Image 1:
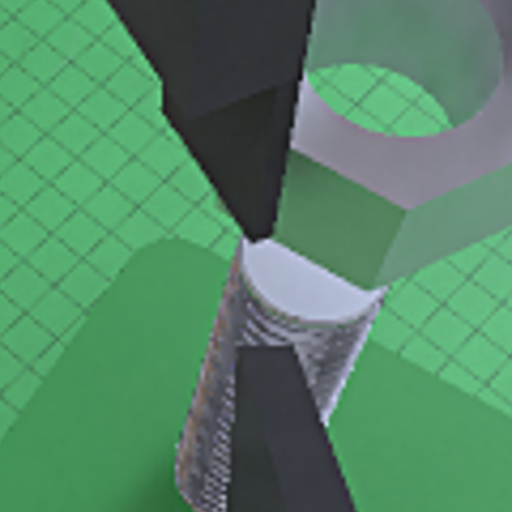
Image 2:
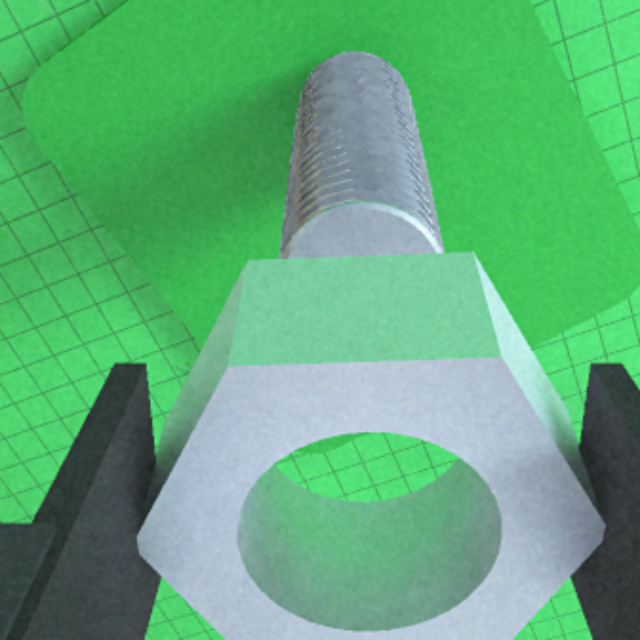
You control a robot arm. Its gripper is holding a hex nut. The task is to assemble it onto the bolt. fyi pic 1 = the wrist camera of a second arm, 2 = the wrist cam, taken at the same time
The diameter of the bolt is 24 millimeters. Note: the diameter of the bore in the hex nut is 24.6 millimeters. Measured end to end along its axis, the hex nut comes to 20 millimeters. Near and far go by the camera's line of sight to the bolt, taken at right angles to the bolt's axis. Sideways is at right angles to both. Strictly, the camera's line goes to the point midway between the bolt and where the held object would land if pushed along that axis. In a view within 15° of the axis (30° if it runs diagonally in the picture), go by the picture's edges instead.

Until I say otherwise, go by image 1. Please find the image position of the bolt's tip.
(316, 254)
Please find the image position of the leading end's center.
(362, 143)
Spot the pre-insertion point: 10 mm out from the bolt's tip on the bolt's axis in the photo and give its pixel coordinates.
(330, 219)
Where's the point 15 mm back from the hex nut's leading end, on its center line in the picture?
(389, 75)
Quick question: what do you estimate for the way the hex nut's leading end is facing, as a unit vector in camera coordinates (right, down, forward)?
[-0.02, 0.38, 0.93]
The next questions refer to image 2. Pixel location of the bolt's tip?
(362, 284)
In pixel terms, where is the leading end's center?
(364, 415)
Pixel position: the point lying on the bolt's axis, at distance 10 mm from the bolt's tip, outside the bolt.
(364, 319)
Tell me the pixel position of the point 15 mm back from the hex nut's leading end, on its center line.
(367, 502)
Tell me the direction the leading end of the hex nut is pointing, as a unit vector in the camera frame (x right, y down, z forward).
[0.00, -0.58, 0.82]
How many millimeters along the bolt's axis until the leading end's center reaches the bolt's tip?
31 mm
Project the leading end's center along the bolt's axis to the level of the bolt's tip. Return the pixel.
(359, 291)
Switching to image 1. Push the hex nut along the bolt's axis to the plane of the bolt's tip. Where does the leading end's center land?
(317, 261)
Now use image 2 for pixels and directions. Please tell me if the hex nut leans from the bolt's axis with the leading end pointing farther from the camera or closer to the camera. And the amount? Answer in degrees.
1° closer
